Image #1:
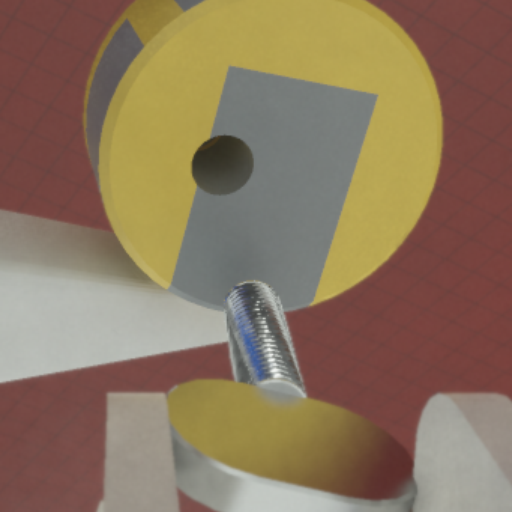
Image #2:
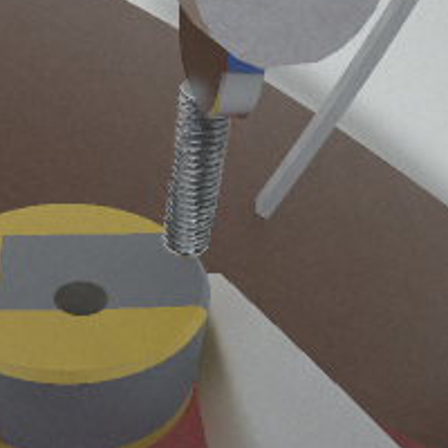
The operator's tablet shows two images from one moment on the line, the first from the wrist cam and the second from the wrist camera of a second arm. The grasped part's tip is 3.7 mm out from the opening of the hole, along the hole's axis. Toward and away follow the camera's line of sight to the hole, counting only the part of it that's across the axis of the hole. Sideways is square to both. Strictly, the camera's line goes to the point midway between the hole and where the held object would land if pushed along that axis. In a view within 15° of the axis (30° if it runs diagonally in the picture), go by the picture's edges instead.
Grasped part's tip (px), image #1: (251, 305)
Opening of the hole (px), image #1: (222, 165)
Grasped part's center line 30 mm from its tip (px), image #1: (287, 466)
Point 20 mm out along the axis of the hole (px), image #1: (272, 245)
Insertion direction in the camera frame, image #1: [-0.12, -0.36, 0.92]
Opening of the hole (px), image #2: (81, 298)
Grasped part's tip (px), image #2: (185, 242)
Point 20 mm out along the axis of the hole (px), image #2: (83, 141)
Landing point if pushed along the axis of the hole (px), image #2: (181, 266)
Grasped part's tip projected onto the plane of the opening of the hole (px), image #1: (243, 289)
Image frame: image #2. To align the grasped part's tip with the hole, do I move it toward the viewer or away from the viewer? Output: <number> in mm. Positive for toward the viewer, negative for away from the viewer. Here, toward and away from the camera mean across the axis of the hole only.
8.0
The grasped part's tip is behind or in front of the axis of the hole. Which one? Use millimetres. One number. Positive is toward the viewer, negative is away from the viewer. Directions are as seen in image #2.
-8.0
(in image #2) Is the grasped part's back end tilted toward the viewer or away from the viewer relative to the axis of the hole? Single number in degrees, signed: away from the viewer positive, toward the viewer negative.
-9
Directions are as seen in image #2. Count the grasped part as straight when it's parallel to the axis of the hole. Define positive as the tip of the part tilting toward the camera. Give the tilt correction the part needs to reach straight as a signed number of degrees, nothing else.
9
